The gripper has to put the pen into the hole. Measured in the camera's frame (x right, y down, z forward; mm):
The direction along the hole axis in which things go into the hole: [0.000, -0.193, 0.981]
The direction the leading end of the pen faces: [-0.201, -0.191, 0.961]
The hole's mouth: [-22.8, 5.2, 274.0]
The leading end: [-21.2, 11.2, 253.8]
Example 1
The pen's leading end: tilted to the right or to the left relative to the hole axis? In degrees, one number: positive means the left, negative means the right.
12
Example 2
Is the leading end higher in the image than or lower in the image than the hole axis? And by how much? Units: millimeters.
2.0 mm lower
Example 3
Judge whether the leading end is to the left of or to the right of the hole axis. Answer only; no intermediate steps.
Right
